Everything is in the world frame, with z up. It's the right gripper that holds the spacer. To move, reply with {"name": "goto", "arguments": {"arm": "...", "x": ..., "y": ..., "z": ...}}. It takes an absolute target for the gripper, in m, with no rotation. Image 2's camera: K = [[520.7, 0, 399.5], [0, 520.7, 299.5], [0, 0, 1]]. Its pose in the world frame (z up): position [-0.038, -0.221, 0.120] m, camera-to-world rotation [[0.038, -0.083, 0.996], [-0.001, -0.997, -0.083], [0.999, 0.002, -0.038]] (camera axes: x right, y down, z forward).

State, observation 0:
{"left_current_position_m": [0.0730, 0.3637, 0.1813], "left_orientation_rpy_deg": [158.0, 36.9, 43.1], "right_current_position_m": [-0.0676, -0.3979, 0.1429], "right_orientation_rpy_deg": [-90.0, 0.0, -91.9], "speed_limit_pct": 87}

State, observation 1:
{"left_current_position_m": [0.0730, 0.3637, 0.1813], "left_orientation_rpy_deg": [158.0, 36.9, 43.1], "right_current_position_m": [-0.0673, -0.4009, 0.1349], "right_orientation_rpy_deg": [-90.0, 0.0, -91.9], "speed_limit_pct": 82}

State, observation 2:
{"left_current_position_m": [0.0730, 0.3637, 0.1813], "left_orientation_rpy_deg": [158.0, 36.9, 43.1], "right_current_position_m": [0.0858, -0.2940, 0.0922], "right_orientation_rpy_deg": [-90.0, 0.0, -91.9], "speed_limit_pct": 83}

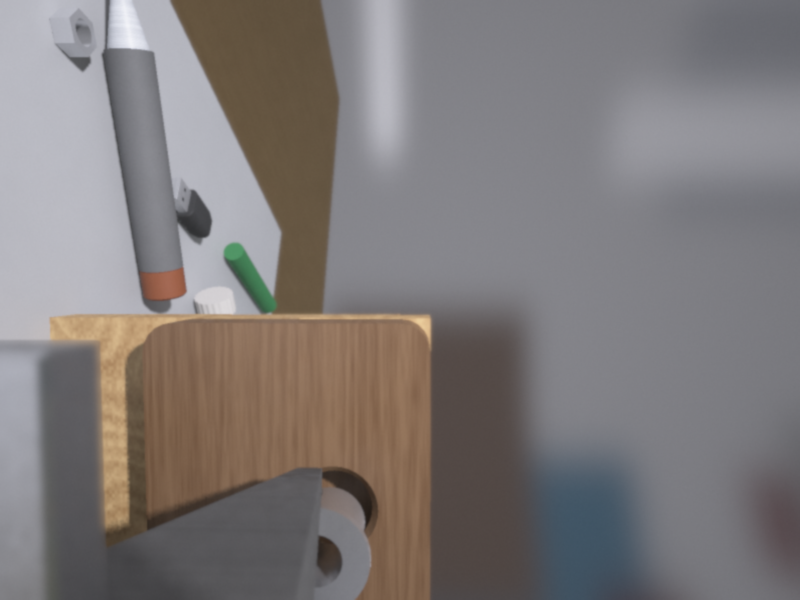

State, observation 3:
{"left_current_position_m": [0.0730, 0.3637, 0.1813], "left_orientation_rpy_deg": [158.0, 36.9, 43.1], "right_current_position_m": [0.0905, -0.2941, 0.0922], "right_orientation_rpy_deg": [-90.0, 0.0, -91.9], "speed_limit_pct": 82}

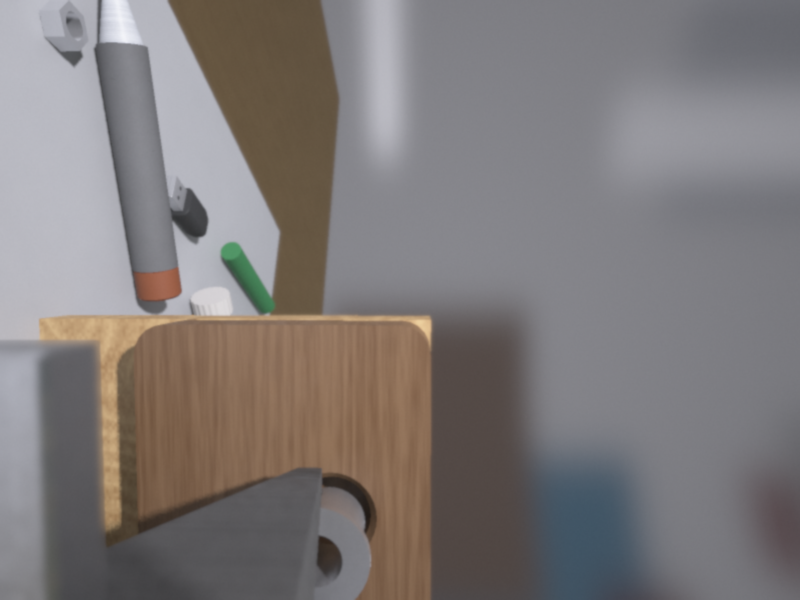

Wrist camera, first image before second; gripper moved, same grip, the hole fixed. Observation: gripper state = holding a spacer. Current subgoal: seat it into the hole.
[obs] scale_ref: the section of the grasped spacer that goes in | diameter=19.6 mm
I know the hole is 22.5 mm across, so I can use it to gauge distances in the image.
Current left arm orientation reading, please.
[158.0, 36.9, 43.1]
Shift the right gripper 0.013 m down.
{"name": "goto", "arguments": {"arm": "right", "x": 0.0905, "y": -0.2941, "z": 0.0792}}
